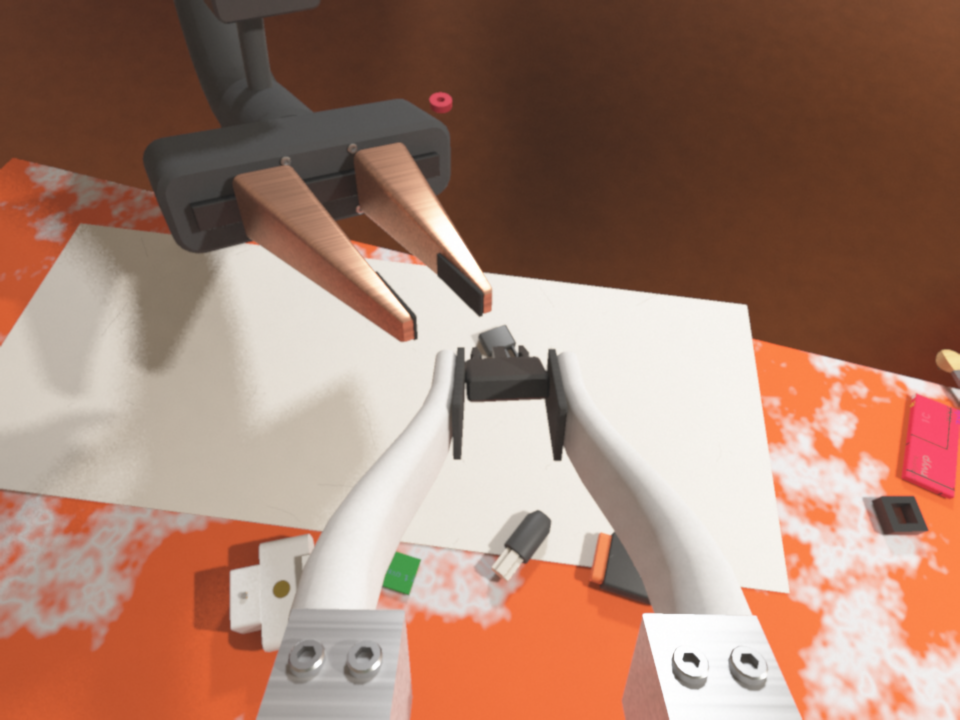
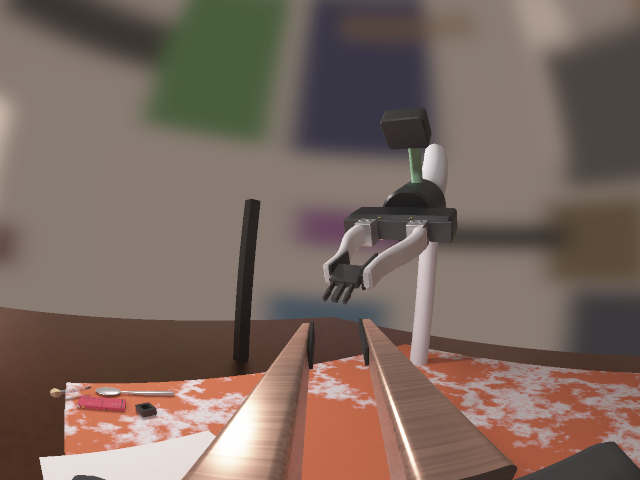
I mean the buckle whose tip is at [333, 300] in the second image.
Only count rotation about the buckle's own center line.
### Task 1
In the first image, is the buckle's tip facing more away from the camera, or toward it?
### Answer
away
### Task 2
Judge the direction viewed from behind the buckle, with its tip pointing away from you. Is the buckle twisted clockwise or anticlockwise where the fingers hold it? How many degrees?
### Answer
2.3° anticlockwise
